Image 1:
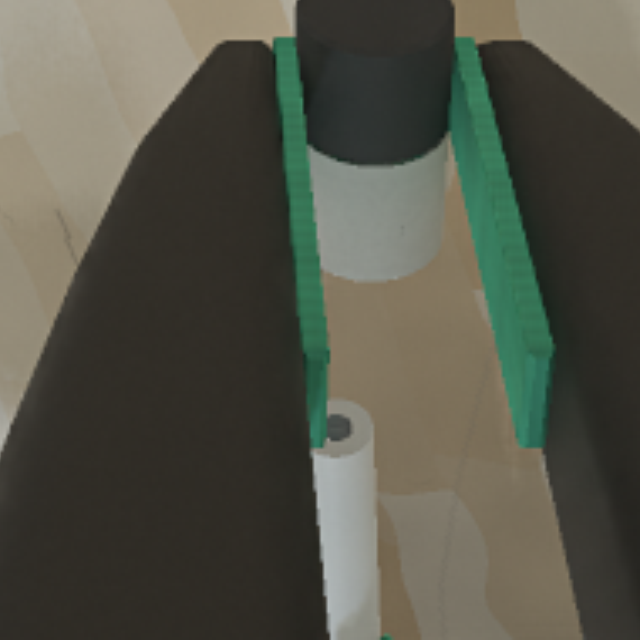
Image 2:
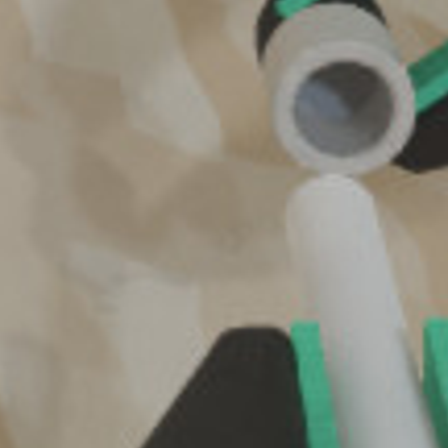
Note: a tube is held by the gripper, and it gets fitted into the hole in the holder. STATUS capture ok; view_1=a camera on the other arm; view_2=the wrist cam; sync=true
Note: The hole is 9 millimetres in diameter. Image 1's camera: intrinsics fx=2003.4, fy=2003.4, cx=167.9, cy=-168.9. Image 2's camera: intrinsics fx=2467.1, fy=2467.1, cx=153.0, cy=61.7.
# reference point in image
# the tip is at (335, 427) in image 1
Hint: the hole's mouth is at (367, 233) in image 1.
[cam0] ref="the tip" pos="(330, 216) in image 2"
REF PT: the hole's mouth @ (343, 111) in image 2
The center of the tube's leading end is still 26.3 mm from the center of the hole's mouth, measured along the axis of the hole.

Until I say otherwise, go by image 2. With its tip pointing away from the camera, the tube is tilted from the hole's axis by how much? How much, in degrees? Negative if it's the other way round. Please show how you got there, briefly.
If it were straight, the tube would be seen about 21° from end-on
It's seen about 25° from end-on
Its rear end leans 25 - 21 = 4° away from the camera, so its tip points towards the camera
Answer: -4
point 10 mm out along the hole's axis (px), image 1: (364, 320)
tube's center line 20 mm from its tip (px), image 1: (342, 567)
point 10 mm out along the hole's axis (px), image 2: (355, 148)
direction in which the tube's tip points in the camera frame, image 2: [-0.03, -0.36, 0.93]
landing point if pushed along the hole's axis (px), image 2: (302, 111)
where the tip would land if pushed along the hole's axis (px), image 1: (340, 211)

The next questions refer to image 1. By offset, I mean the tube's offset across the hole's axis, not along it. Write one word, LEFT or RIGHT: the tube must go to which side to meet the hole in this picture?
RIGHT

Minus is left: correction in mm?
2.4 mm
